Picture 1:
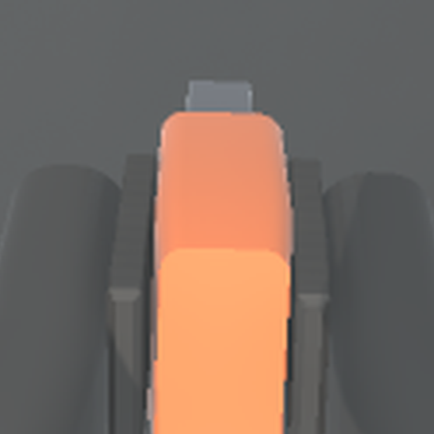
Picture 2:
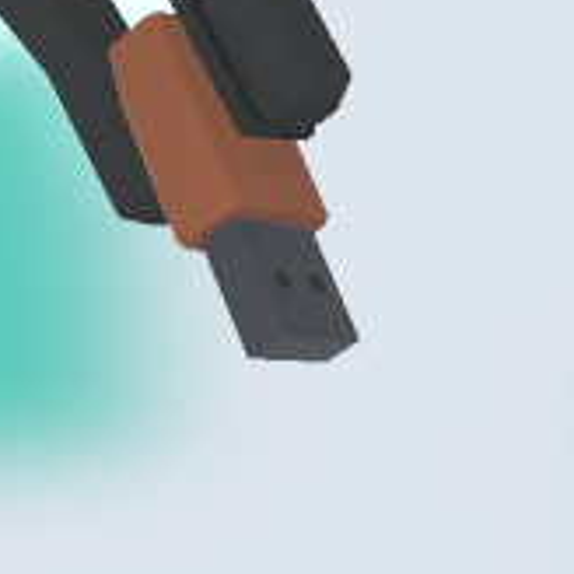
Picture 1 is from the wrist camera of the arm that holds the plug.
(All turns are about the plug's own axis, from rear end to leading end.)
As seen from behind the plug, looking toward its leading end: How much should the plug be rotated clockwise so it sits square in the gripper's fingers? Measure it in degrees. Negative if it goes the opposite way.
-1.0
